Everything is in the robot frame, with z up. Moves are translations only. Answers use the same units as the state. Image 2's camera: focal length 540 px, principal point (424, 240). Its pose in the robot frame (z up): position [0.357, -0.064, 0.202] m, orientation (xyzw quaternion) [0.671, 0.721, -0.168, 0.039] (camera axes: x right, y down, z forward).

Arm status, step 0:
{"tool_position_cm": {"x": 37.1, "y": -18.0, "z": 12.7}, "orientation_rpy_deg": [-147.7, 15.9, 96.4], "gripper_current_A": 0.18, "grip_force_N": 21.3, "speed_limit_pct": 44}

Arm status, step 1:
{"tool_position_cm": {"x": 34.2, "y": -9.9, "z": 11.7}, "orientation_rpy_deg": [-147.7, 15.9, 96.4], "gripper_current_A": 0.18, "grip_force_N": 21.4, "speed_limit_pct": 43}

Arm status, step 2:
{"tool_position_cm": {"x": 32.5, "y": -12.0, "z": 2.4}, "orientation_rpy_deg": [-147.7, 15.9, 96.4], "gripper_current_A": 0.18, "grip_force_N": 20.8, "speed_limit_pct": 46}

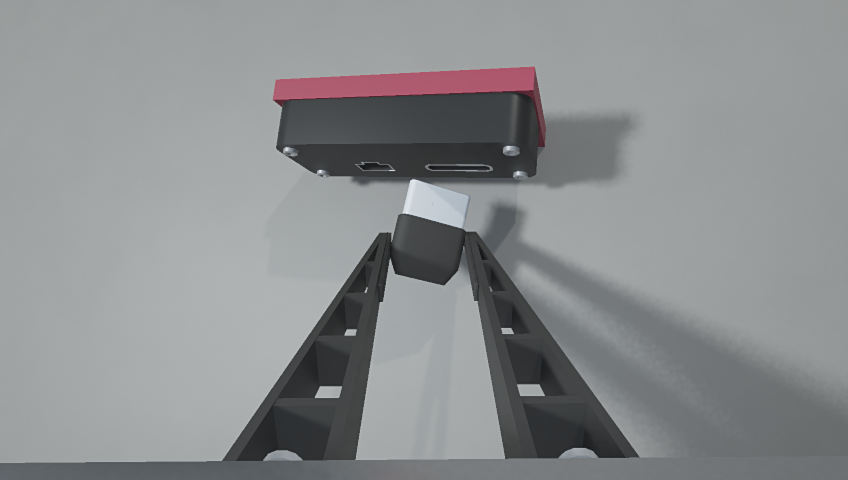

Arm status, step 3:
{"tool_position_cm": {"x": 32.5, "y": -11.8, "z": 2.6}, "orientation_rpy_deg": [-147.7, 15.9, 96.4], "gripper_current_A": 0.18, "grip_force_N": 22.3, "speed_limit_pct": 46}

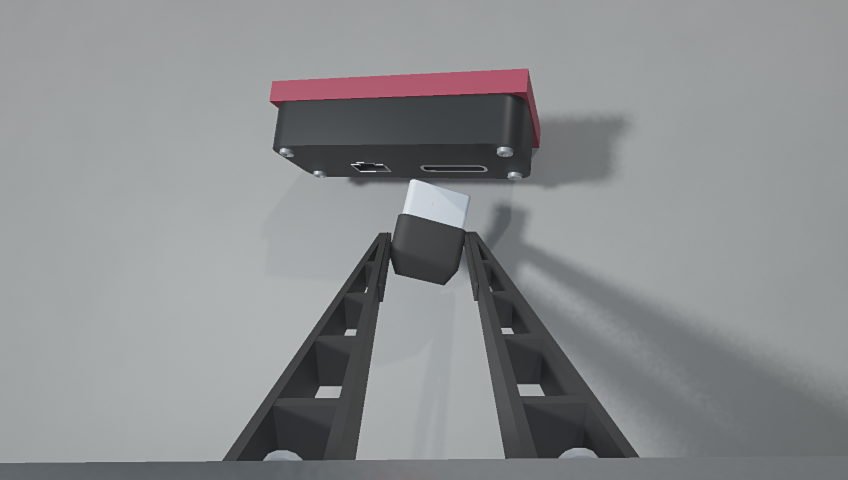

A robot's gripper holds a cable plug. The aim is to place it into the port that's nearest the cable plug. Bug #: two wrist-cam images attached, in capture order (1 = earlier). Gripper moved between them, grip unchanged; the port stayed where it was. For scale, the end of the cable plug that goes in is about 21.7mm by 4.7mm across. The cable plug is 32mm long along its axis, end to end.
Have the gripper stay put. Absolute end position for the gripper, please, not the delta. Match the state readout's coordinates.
{"x": 32.5, "y": -11.8, "z": 2.6}

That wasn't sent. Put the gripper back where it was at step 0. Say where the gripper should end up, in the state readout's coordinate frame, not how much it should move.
{"x": 37.1, "y": -18.0, "z": 12.7}
